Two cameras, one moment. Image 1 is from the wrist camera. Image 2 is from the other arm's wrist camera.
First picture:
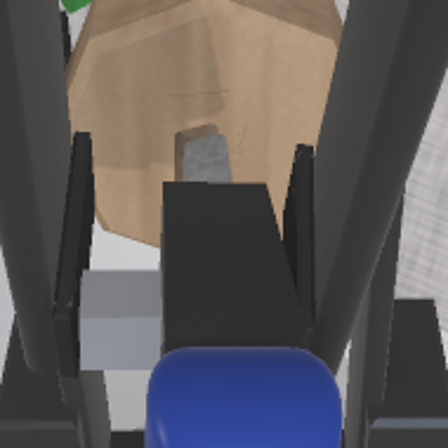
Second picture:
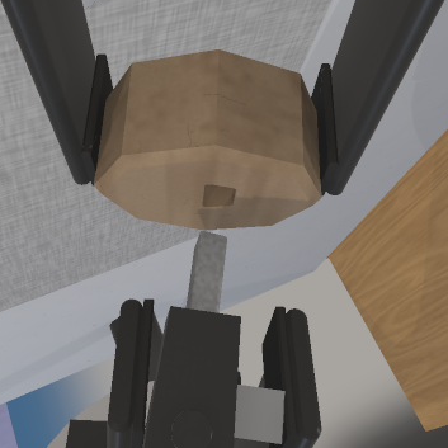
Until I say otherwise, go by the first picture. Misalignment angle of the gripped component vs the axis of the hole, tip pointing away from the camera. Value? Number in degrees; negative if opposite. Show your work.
If it were straight, the gripped component would be seen about 36° from end-on
It's seen about 36° from end-on
Its tail end leans 36 - 36 = 0°
Answer: 0
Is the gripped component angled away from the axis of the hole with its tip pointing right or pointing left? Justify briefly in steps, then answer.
Tip at [202, 170]
30 mm back along its center line: [222, 347]
If it were straight, that would be at [195, 348]
The difference has a component of 26.8 px right
At about 10.16 px/mm, that's 26.8 / 10.16 = 2.6 mm
Its tail end leans asin(2.6 / 30) = 5° that way, so its tip points left
Answer: left
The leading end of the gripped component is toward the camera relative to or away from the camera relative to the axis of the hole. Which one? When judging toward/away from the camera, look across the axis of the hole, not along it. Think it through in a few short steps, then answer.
The first picture: tip at [202, 170], hole at [196, 162]
The second picture: tip at [210, 240], hole at [219, 196]
Let g be the gap along the axis, d the offset away from the first picture's camera, and s the offset to the right in the first picture
s ≈ 0.8 mm
In the first picture it looks 1.0 mm out along the axis: 0.58 g + 0.82 d = 1.0
In the second picture it looks 7.7 mm out along the axis: 0.94 g - 0.33 d - 0.03 s = 7.7
Solving: g = 6.9 mm, d = -3.7 mm
Answer: toward
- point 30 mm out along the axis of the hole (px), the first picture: [188, 327]
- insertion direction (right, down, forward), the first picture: [0.03, -0.61, 0.79]
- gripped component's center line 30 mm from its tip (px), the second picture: [185, 434]
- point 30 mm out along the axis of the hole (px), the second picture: [212, 385]
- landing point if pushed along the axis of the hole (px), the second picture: [212, 203]
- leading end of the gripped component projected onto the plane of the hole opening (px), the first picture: [203, 138]
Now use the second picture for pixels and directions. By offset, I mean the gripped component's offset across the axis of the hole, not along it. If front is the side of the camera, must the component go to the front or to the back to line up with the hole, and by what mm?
To the front, 3.6 mm.
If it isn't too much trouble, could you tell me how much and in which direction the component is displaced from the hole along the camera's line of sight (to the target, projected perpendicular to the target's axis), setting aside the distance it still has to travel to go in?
3.6 mm away from the camera
